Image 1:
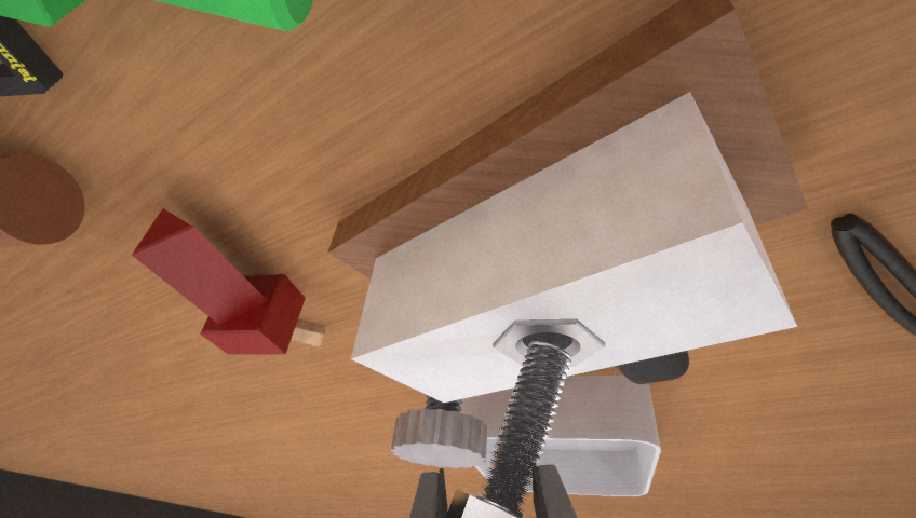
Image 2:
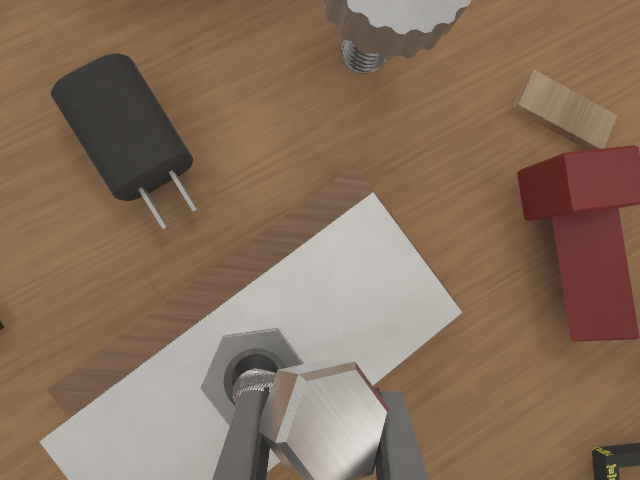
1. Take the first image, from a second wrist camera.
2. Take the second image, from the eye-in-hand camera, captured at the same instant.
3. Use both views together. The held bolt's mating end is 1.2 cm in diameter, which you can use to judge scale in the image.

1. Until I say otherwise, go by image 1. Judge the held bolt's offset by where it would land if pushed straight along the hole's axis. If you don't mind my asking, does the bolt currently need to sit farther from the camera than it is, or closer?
farther

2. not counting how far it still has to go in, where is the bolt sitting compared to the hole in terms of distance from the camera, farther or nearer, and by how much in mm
nearer, 2 mm

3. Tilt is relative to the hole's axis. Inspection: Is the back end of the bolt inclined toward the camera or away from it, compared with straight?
The back end is inclined 6.9° away from the camera.

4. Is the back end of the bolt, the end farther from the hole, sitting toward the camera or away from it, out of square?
Away from it

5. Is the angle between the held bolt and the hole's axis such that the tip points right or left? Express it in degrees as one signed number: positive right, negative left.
+19.1

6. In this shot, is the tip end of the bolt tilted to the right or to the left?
It's tilted to the right.
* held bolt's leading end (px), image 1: (550, 350)
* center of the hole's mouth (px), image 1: (547, 347)
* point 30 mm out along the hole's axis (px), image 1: (551, 467)
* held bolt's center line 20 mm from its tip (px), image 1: (526, 425)
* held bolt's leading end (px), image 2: (253, 391)
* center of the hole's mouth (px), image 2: (255, 380)
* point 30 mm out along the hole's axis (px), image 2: (250, 418)
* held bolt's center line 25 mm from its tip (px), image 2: (285, 404)
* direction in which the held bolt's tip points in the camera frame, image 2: [-0.41, 0.20, 0.89]
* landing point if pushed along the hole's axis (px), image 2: (253, 389)
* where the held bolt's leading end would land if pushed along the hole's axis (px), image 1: (550, 343)

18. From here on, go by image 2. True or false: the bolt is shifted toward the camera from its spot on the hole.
False

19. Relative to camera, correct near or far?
Near

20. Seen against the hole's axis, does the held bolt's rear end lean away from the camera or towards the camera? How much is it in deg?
11.3 deg towards

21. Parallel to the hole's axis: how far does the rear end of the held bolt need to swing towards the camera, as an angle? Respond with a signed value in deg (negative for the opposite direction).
-11.3
